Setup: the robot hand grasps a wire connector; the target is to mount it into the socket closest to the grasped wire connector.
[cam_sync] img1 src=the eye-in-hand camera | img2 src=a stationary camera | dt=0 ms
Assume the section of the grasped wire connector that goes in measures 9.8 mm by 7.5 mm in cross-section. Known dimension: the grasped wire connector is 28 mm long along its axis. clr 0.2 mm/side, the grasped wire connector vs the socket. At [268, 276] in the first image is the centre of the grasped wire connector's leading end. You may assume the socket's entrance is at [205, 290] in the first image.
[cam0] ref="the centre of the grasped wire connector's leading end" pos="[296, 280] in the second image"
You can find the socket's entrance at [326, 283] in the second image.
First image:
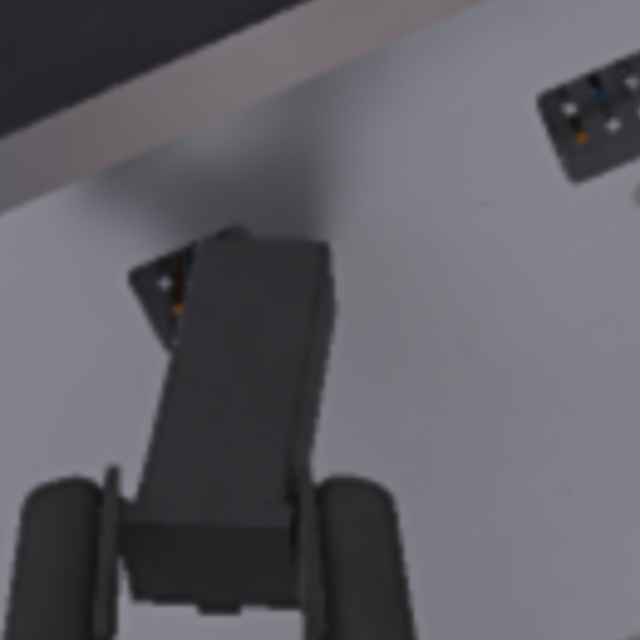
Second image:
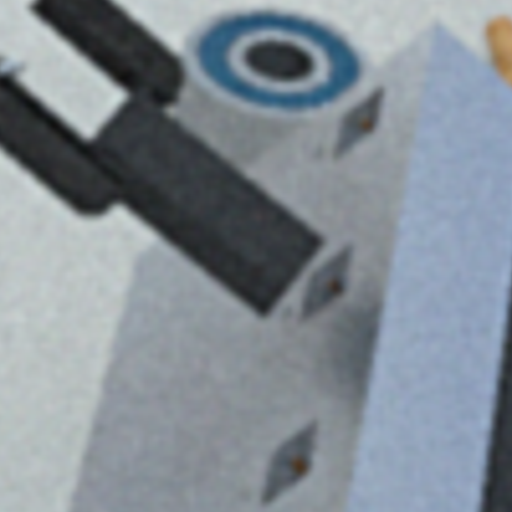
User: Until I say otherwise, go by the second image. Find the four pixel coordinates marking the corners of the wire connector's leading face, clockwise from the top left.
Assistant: [329, 238], [287, 291], [262, 322], [304, 269]
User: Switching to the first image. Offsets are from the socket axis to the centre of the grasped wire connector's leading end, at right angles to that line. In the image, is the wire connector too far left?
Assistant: No
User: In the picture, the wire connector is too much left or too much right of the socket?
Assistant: Too much right
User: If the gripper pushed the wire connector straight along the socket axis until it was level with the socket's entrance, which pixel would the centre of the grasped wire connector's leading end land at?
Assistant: [266, 248]
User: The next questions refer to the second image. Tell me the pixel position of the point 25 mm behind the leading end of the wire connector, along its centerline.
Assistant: [125, 144]
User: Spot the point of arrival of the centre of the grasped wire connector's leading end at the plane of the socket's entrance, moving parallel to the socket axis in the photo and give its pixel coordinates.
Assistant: [327, 307]
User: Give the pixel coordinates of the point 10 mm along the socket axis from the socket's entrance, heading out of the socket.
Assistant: [264, 230]
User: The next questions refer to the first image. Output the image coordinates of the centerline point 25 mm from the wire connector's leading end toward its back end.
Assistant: [215, 529]
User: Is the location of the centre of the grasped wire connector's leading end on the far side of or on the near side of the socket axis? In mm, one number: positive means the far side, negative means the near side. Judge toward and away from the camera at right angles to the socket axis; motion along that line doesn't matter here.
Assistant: -3
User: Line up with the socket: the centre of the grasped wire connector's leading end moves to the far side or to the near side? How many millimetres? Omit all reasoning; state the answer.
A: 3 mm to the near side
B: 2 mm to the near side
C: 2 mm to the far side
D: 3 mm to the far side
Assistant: D
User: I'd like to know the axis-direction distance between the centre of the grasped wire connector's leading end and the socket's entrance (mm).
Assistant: 5 mm
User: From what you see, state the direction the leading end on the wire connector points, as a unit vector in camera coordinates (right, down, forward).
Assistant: [0.14, -0.72, 0.68]
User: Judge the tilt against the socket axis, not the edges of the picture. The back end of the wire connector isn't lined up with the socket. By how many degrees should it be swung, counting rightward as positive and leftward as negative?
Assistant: +10°
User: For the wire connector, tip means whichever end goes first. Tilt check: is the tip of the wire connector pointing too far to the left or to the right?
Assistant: right
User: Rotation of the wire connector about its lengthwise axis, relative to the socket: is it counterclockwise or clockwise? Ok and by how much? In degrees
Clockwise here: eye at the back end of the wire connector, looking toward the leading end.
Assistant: clockwise, 20°
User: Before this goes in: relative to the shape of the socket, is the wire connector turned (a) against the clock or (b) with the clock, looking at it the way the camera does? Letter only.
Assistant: b
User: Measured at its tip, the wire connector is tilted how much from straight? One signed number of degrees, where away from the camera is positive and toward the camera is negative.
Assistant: -18°
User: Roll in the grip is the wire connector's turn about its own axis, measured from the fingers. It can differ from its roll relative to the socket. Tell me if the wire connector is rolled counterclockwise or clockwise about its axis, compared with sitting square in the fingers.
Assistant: counterclockwise
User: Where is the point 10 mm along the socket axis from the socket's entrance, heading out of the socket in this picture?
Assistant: [205, 347]
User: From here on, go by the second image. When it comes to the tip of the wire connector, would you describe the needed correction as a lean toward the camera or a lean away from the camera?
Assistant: Away
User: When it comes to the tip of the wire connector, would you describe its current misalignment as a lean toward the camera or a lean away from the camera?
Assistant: Toward
